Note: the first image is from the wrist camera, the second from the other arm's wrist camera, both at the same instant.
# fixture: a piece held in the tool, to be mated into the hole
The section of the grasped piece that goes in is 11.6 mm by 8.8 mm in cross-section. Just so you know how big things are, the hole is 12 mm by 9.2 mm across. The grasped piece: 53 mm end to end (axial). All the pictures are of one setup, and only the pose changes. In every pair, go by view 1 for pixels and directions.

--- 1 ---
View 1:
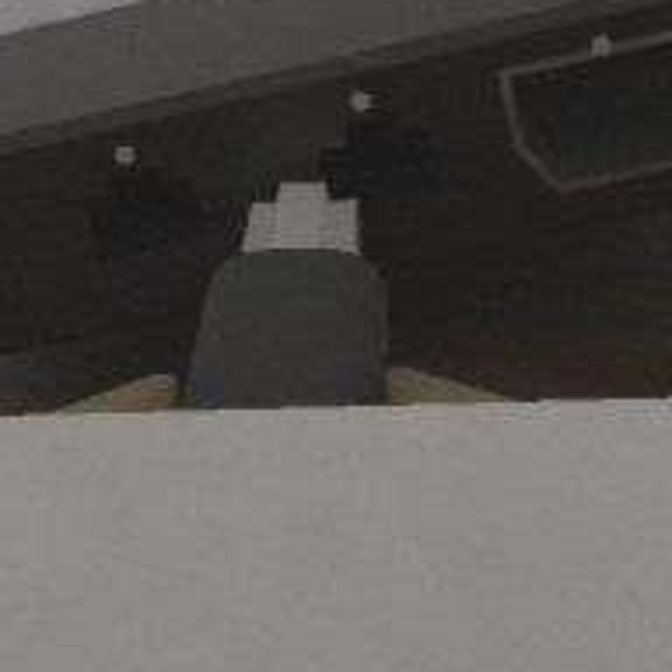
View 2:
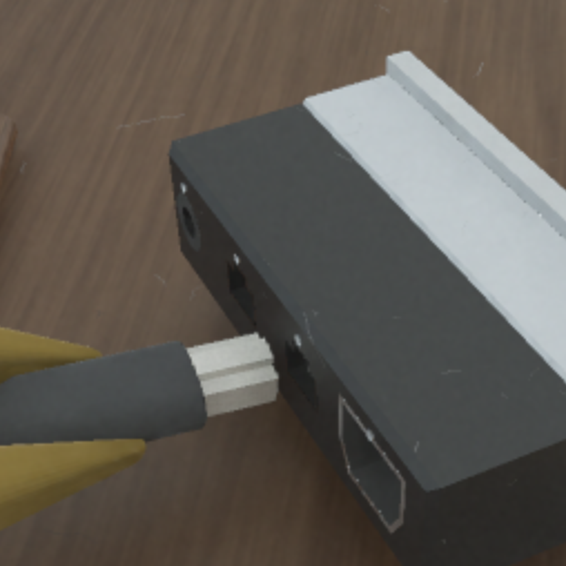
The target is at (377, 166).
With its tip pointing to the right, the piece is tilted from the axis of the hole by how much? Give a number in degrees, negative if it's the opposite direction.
5
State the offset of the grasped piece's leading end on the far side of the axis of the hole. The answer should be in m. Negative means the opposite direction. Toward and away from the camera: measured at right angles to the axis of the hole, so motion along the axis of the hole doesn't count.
0.0052
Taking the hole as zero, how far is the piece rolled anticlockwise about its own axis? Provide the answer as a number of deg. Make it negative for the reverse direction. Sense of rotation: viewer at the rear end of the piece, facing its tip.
-10
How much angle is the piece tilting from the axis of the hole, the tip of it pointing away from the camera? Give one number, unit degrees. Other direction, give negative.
4

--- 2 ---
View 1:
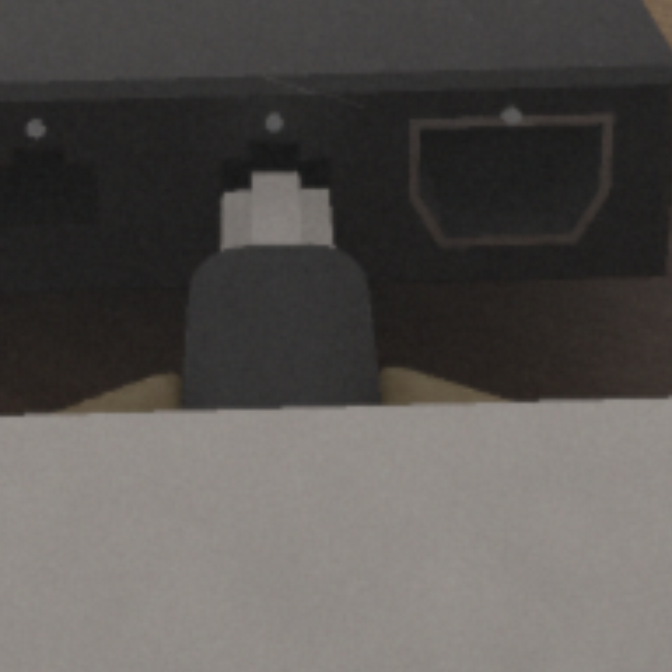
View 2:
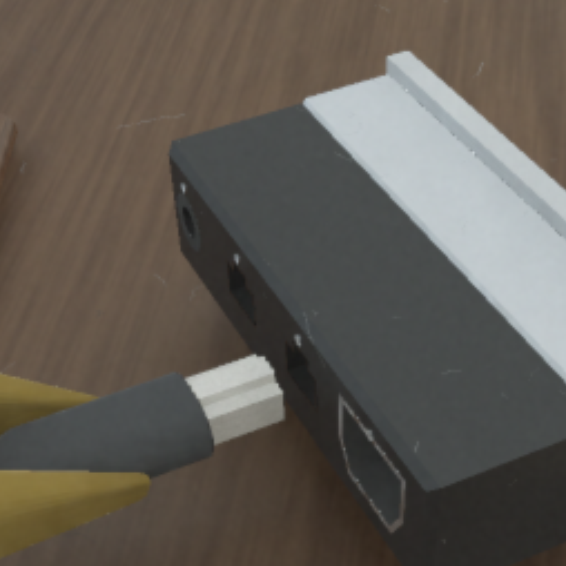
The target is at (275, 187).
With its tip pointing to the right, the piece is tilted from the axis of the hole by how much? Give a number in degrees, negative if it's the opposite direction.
0
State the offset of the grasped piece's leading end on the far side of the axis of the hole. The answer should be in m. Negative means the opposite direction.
0.0000
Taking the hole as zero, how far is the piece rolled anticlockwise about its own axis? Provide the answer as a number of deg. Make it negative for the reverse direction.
0
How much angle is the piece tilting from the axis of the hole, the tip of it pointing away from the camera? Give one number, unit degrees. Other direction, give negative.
0

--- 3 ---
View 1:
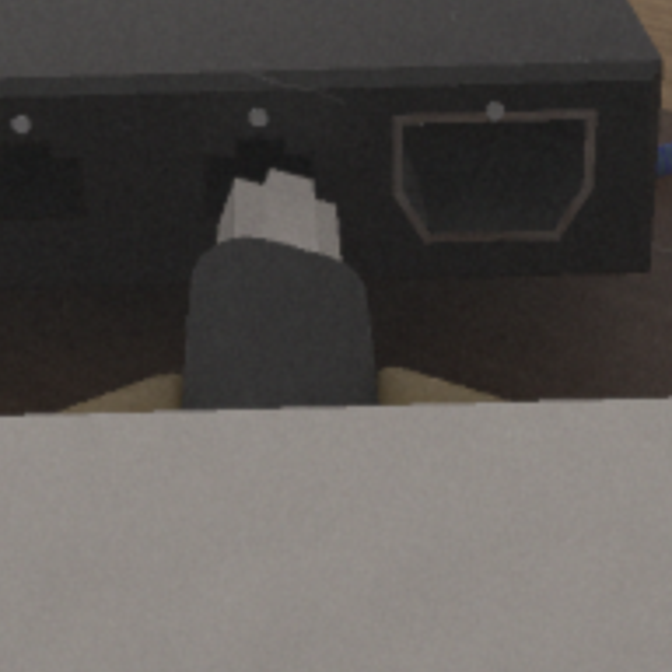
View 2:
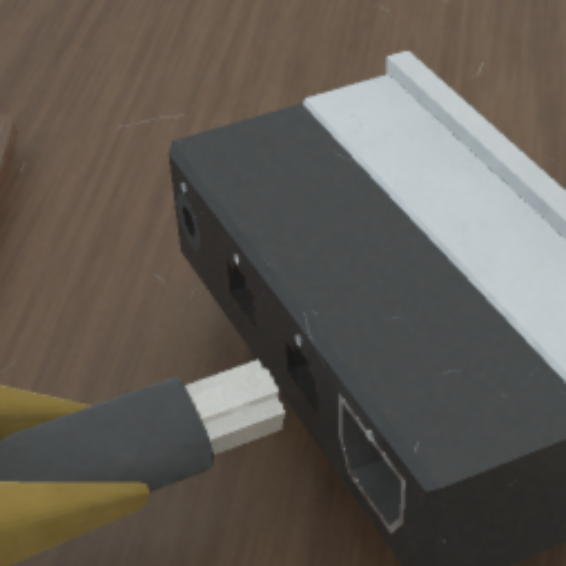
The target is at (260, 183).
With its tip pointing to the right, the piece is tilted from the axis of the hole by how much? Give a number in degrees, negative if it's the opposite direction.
0
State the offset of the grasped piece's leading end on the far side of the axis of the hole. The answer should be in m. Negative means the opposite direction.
0.0002
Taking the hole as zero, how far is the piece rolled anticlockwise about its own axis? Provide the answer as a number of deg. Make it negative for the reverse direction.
-19
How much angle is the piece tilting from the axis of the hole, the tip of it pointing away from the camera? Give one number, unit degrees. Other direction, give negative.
-1

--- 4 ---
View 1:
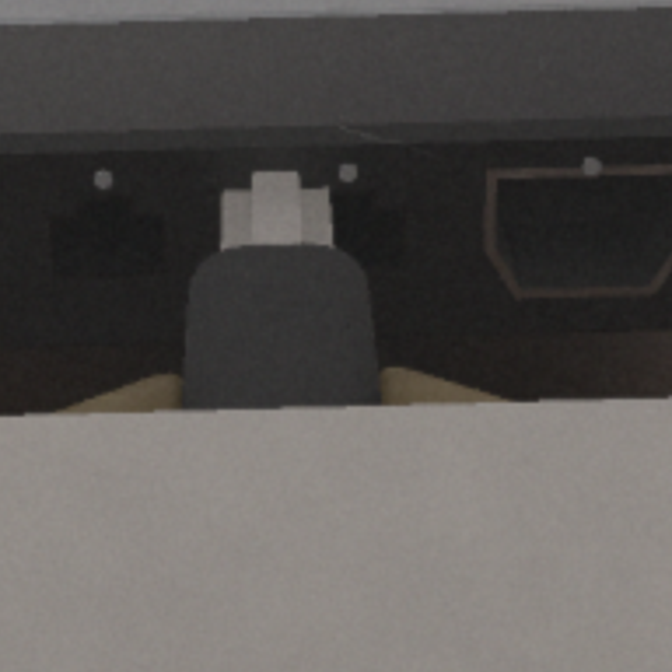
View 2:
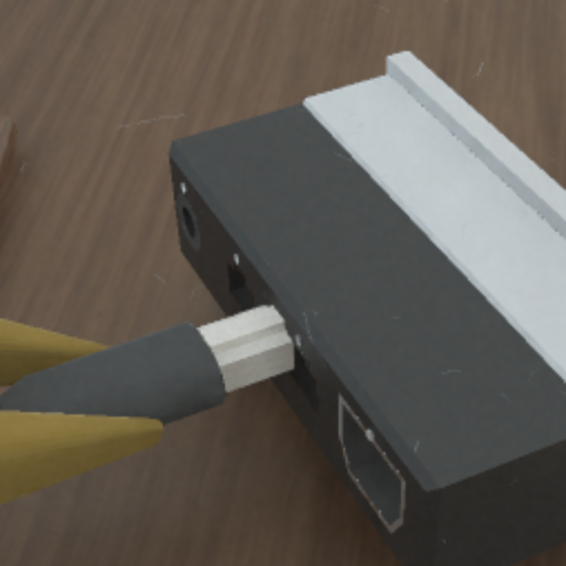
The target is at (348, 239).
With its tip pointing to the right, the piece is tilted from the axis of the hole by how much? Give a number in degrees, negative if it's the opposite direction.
0
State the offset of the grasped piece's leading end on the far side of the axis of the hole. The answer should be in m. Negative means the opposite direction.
-0.0039
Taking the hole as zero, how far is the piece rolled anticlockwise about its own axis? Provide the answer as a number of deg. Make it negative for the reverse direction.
0
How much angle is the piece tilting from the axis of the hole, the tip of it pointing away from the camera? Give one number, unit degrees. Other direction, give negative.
0

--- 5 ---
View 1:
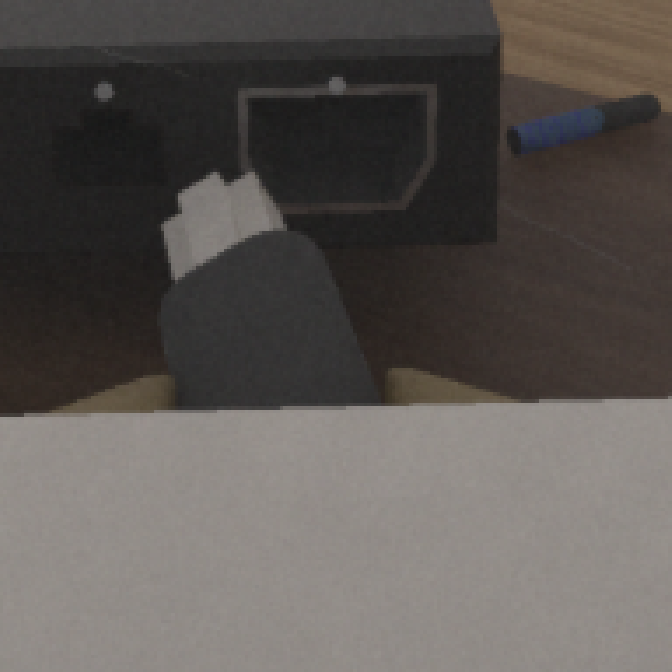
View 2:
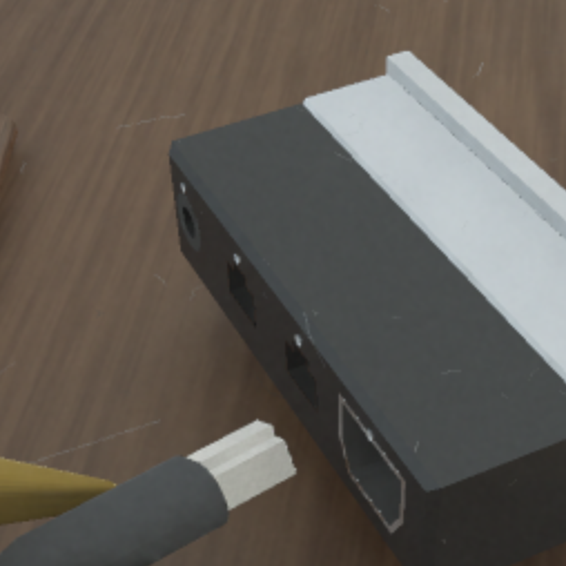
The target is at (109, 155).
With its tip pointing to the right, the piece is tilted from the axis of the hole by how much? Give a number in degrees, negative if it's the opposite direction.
-10
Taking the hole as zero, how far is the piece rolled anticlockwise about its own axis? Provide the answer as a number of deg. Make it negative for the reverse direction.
27
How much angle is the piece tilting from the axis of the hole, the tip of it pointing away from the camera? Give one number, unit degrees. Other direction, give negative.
1
